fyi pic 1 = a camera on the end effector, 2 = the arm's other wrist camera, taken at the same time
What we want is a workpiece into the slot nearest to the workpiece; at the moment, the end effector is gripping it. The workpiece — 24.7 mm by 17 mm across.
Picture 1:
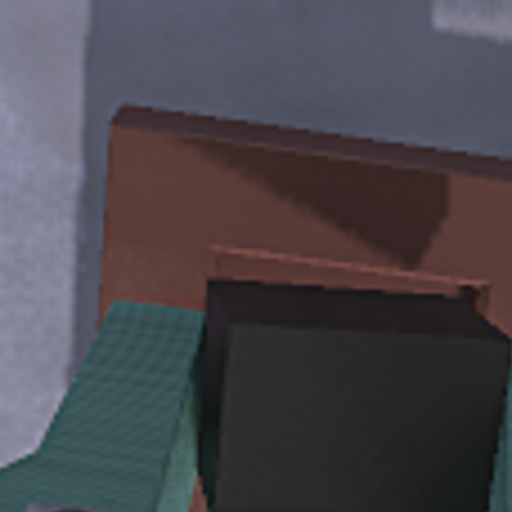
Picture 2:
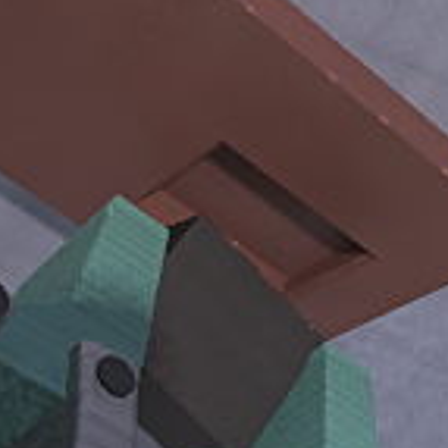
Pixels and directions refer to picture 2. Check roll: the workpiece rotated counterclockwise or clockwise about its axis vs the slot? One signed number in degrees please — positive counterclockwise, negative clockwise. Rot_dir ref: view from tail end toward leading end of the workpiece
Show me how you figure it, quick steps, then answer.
Across its leading end, its midline runs from (173, 223) to (291, 345)
Matched to the slot, that would run from (172, 223) to (291, 344)
So it's rolled about 0°
Answer: 0
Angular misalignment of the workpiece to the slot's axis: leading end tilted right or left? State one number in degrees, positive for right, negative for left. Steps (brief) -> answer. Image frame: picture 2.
Leading end at (233, 285)
20 mm back along its center line: (148, 396)
If it were straight, that would be at (196, 408)
The difference has a component of 49.2 px left
At about 7.78 px/mm, that's 49.2 / 7.78 = 6.3 mm
Its tail end leans asin(6.3 / 20) = 18° that way, so its leading end points right
Answer: +18
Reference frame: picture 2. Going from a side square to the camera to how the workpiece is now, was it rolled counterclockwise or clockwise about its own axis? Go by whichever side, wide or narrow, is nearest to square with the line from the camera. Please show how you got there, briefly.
Across its leading end, its midline runs from (173, 223) to (291, 345)
Square to the camera, that would run from (163, 231) to (303, 339)
So it's rolled about 19° clockwise
Answer: clockwise
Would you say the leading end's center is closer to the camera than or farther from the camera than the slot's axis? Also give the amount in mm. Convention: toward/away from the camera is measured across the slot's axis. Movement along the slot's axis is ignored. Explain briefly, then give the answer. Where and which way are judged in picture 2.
Picture 2: leading end at (233, 285), slot at (253, 231)
Picture 1: leading end at (325, 370), slot at (337, 355)
Let g be the gap along the axis, d the offset away from picture 2's camera, and s the offset to the right in picture 2
s ≈ -0.5 mm
In picture 2 it looks 8.1 mm out along the axis: 0.79 g + 0.62 d = 8.1
In picture 1 it looks 1.6 mm out along the axis: 0.47 g - 0.76 d + 0.45 s = 1.6
Solving: g = 8.2 mm, d = 2.7 mm
Answer: 2.7 mm farther
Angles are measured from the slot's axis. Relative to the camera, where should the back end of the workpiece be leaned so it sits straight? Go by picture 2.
Toward the camera
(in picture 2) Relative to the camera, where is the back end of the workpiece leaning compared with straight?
Away from the camera
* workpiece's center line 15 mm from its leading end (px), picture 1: (352, 409)
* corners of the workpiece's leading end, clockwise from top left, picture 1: (207, 277), (456, 295), (436, 458), (190, 447)
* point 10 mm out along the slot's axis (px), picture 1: (329, 403)
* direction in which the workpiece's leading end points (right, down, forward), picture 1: [-0.25, -0.16, 0.95]
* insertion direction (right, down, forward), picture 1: [0.00, -0.41, 0.91]
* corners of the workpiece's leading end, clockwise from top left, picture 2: (145, 233), (203, 212), (325, 339), (260, 349)
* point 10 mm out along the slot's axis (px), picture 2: (237, 286)
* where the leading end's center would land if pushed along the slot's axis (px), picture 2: (247, 241)
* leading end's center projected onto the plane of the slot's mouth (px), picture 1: (331, 333)
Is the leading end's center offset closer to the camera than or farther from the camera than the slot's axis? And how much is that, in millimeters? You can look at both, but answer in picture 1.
2.5 mm closer
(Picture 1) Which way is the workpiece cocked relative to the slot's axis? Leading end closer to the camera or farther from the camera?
farther
